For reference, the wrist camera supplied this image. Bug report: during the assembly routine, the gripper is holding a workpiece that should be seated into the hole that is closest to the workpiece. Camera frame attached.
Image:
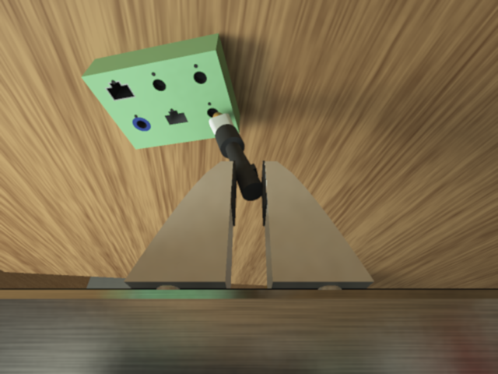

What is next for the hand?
Swing the workpiece's tail end 14° left and 15° farther from the camera, pivoting on its tip. Move the workpiece 3 mm left and 1 mm farther from the camera. Then guide it straight in.
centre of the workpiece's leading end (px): [218, 117]
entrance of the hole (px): [212, 113]
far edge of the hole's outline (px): [212, 117]
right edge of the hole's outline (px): [218, 114]
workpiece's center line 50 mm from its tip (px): [242, 168]
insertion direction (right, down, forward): [0.00, -0.80, 0.60]
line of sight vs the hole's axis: 37°
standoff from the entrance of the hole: 4 mm
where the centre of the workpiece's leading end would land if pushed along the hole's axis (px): [218, 113]
